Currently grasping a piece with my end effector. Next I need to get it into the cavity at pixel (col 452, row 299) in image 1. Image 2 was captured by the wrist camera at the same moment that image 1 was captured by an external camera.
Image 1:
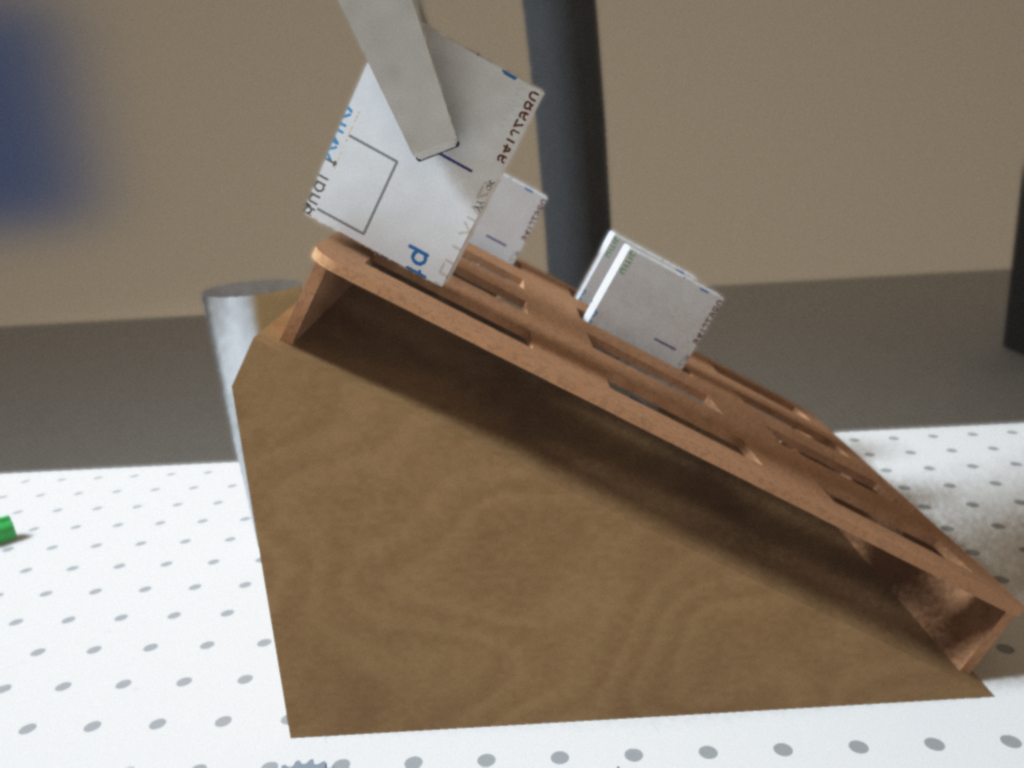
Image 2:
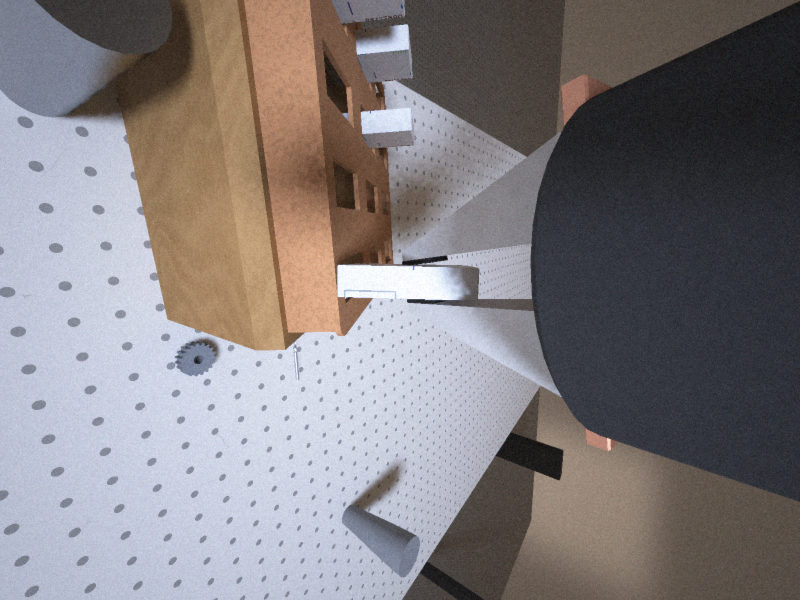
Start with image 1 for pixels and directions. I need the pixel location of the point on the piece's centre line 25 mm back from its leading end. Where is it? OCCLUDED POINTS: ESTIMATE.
(418, 160)
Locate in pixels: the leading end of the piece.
(377, 247)
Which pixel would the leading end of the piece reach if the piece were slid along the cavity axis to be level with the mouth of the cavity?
(373, 257)
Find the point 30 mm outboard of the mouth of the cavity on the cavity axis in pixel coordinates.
(504, 196)
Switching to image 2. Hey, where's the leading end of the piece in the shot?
(349, 277)
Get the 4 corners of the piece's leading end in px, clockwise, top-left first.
(337, 266), (358, 264), (358, 286), (337, 295)
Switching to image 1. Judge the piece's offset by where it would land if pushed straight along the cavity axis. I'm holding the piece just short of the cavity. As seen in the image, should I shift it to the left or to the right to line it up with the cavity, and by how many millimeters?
To the right, 23.3 mm
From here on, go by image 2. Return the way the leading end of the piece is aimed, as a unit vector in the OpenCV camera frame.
[-1.00, -0.03, 0.08]
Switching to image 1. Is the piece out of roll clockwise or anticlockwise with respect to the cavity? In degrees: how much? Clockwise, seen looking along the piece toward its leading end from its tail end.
clockwise, 6°
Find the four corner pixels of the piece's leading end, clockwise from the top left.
(304, 213), (319, 209), (447, 279), (439, 287)
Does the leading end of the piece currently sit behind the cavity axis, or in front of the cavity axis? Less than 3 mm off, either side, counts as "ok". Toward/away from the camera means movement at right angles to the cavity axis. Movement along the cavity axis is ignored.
ok
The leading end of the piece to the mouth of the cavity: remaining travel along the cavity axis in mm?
2.8 mm
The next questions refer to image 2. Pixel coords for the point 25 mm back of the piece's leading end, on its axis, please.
(404, 279)
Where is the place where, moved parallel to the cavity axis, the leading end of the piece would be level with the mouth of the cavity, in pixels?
(343, 278)
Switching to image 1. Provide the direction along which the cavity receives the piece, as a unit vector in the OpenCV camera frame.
[-0.46, 0.85, 0.25]
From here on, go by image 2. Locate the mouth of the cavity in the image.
(355, 274)
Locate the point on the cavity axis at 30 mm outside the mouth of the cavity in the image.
(412, 272)
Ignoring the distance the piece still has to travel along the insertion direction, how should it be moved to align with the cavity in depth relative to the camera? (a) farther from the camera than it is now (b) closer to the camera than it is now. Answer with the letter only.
a
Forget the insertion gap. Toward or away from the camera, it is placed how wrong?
Too much toward the camera
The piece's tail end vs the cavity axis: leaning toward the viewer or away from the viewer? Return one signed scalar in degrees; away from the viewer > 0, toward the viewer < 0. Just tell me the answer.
1
